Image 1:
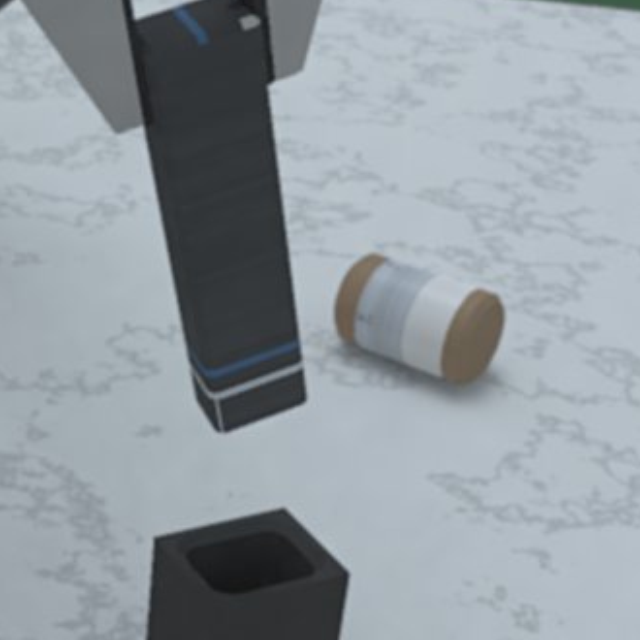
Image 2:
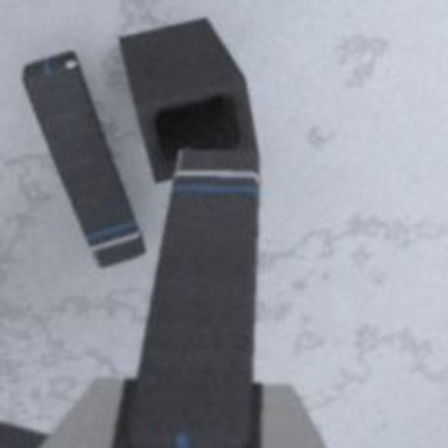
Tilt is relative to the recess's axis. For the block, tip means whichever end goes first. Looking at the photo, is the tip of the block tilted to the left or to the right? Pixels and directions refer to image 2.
To the right.
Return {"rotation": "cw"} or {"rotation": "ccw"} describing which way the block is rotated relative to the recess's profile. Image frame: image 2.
{"rotation": "cw"}
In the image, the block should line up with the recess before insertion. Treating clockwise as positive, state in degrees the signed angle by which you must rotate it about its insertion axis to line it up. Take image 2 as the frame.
-7.3°
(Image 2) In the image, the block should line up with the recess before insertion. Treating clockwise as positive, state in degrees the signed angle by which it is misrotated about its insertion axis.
+7.3°
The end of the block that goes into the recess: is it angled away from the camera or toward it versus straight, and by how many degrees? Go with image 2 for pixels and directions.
Toward the camera, 1.6°
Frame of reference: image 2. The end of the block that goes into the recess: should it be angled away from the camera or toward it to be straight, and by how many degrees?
Away from the camera, 1.6°
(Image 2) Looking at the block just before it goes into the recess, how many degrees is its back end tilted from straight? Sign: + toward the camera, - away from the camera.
-1.6°
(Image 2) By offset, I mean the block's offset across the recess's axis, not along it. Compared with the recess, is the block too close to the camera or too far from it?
Too close
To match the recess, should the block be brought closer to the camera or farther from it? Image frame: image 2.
Farther
